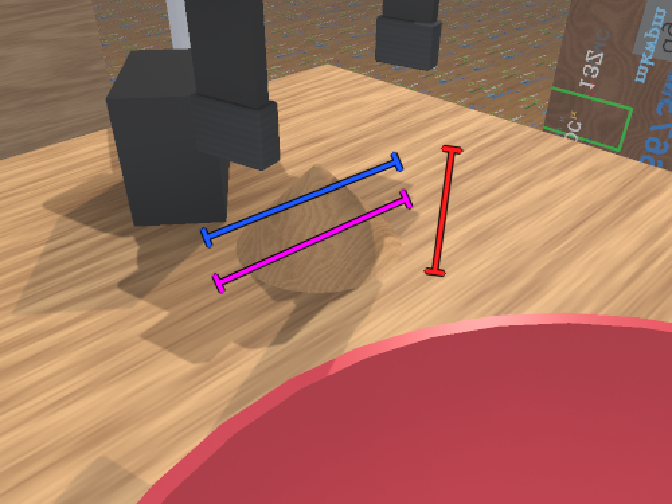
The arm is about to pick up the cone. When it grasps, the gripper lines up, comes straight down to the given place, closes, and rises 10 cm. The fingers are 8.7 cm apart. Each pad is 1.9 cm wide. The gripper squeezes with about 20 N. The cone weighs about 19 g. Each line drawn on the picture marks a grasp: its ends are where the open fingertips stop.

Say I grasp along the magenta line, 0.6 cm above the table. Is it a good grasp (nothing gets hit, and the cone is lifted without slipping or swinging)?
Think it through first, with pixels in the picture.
Open fingertips: (218, 283) and (406, 199)
Way in: clear.
The fingers overlap it by 2.5 cm from their tips.
They meet a corner or a slope.
That's too steep for friction to hold.
Answer: No
